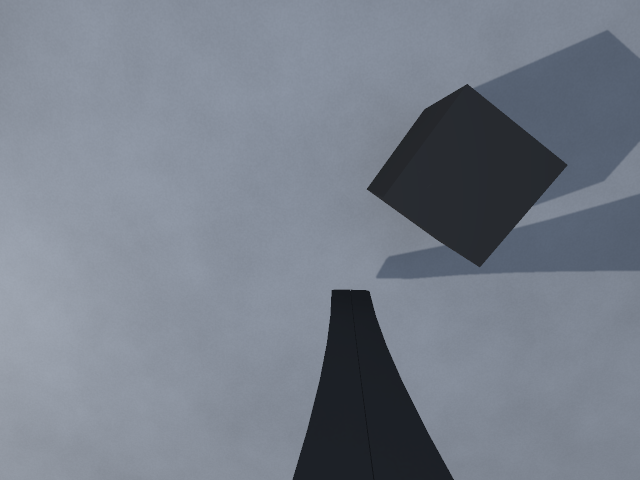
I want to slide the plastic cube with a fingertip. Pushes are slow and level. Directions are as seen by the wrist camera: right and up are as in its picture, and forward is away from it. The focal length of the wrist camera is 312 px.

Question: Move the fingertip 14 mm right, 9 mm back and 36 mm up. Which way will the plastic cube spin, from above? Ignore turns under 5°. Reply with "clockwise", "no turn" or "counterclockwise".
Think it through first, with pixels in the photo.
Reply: The push goes from (349, 296) to (393, 194).
In the photo, it goes mostly up.
The center of mass is at (448, 179). Projected to the push's height, it's at (442, 178).
The push's line passes left of the center of mass.
Pushing up, left of the center of mass, turns it clockwise.
Answer: clockwise
